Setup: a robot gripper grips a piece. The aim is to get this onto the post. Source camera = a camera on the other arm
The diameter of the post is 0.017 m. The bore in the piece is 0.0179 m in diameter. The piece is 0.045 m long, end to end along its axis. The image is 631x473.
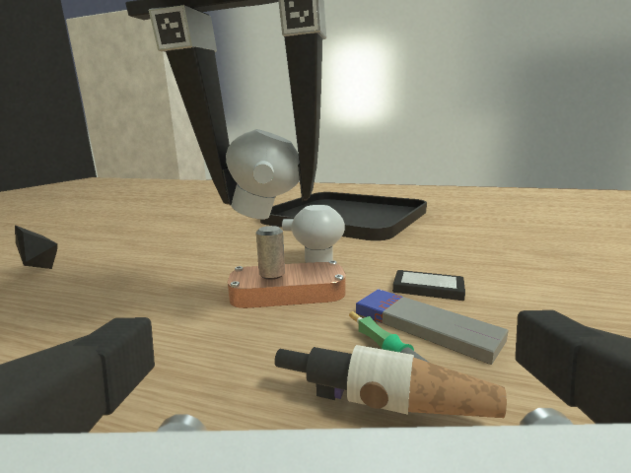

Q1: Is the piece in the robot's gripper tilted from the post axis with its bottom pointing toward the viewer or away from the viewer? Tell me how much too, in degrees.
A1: away, 7°
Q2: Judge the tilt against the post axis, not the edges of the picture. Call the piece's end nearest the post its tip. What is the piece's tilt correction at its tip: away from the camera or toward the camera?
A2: The tip needs 7° toward the camera.
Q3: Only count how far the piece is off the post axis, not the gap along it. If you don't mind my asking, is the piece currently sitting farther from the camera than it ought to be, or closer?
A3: closer
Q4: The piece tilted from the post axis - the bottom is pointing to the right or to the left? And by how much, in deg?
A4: left, 21°
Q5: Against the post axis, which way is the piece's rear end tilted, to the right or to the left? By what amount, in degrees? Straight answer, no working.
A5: right, 21°
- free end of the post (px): (269, 228)
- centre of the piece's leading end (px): (250, 210)
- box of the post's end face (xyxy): [258, 225, 279, 231]
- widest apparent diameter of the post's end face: 21 px
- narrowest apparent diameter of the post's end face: 5 px
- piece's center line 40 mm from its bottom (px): (271, 144)
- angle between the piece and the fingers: 25°
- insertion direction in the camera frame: [0.02, 0.96, 0.29]
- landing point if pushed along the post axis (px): (252, 235)
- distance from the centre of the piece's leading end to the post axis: 16 mm
